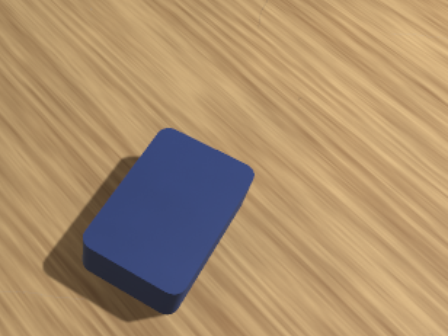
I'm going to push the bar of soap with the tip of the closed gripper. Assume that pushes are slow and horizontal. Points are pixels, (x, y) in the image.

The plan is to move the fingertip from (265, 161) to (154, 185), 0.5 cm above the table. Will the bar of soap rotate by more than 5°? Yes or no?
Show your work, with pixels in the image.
In the image, it goes mostly left.
The center of mass is at (167, 217). Projected to the push's height, it's at (165, 224).
The push's line passes above the center of mass.
Pushing left, above the center of mass, turns it counterclockwise.
Answer: Yes
